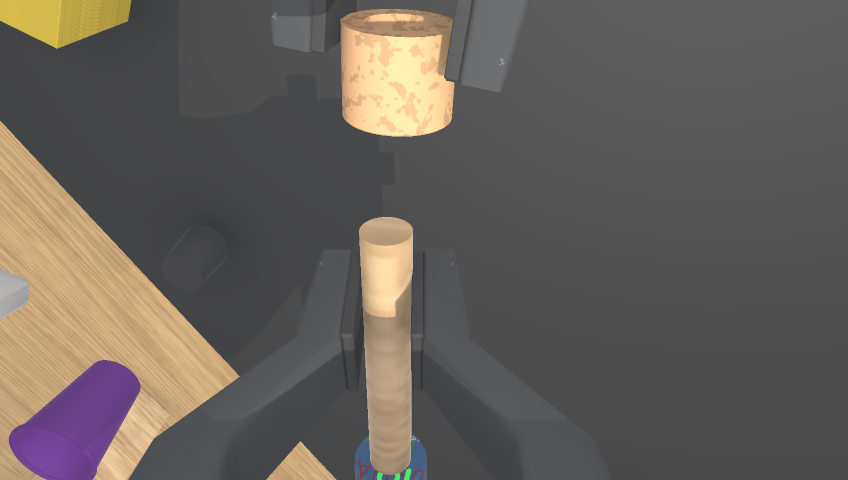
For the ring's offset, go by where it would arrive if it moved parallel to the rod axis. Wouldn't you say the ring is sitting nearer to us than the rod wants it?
No

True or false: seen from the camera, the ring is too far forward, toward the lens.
False

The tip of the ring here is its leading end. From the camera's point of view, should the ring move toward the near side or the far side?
Toward the near side.

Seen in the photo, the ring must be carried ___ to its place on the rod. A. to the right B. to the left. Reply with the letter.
B

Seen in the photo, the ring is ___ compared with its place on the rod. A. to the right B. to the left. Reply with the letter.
A

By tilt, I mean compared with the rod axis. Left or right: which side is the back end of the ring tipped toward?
Right

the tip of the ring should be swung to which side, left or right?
right

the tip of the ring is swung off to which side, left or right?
left
